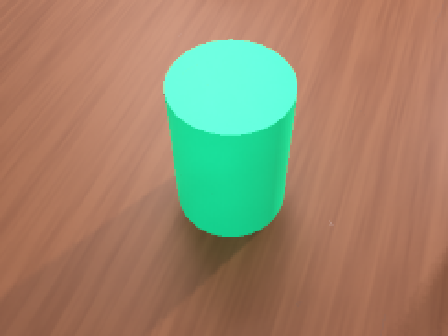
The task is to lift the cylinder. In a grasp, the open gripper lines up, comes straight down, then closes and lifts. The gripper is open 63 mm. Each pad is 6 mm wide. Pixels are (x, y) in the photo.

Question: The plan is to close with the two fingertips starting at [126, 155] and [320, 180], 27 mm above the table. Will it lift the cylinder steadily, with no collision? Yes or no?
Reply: Yes
